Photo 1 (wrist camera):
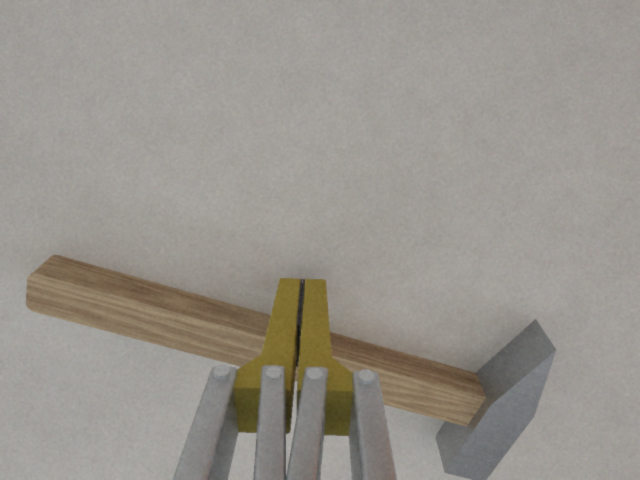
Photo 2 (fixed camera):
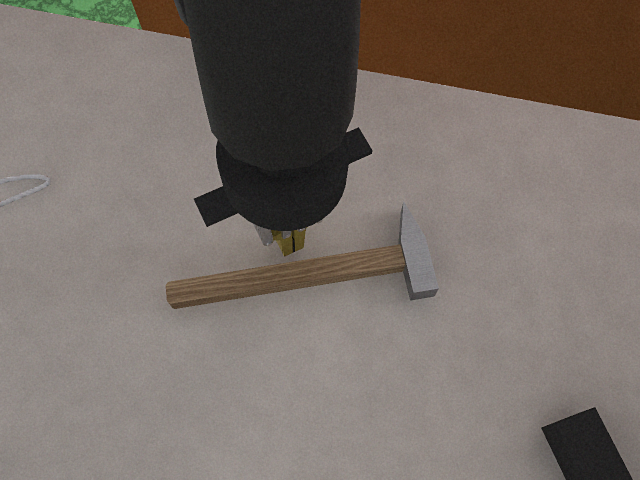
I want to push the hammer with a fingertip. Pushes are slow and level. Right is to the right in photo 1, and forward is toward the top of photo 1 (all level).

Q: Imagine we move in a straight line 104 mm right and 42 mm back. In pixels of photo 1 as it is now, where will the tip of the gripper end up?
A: (540, 380)

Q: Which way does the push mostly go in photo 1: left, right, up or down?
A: right

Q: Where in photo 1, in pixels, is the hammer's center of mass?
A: (461, 404)

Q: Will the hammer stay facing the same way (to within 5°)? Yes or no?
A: No

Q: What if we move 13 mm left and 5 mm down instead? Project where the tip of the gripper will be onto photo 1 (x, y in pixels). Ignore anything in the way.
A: (270, 292)

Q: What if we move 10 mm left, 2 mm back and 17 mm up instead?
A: (274, 328)
